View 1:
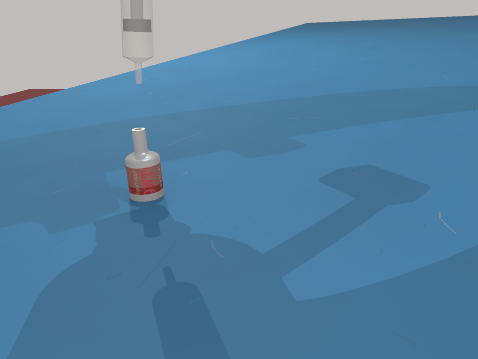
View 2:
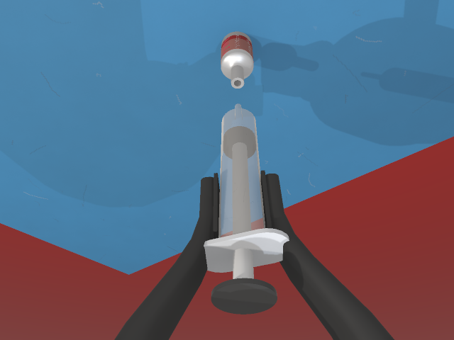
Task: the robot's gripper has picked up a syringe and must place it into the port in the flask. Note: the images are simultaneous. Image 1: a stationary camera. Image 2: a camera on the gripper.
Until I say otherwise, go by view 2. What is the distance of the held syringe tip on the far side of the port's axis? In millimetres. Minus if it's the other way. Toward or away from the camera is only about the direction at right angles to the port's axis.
-3.6
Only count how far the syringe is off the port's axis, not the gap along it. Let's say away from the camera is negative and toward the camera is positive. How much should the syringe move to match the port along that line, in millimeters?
-3.6 mm
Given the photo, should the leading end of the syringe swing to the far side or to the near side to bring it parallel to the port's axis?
Near side
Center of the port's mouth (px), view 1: [138, 129]
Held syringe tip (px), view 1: [138, 83]
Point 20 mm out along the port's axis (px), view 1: [133, 91]
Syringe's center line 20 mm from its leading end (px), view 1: [137, 43]
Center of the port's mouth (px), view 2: [237, 83]
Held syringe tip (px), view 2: [238, 106]
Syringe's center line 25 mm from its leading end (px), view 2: [239, 138]
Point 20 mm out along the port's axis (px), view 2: [238, 107]
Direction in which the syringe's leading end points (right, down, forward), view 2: [0.01, -0.69, 0.73]
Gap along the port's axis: 23.5 mm
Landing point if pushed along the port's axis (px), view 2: [237, 77]
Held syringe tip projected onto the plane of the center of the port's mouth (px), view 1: [144, 128]
